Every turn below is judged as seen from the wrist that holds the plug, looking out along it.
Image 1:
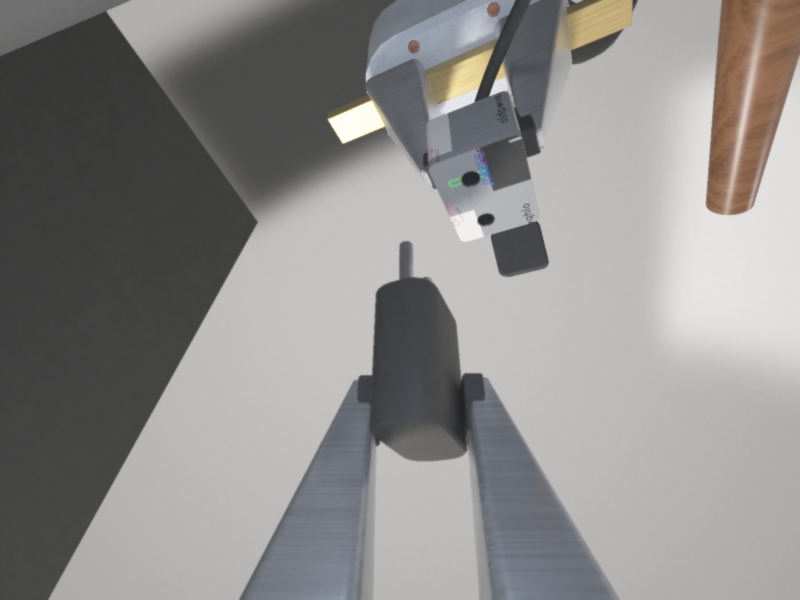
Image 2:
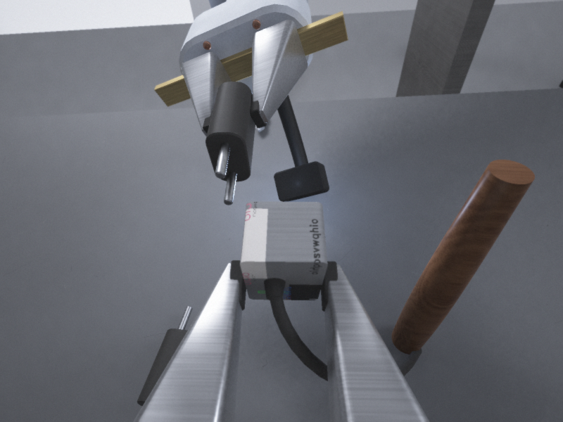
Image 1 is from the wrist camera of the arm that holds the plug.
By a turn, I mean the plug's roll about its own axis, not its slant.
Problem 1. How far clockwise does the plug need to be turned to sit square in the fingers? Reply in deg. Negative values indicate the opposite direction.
19

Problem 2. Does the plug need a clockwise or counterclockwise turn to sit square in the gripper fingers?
clockwise
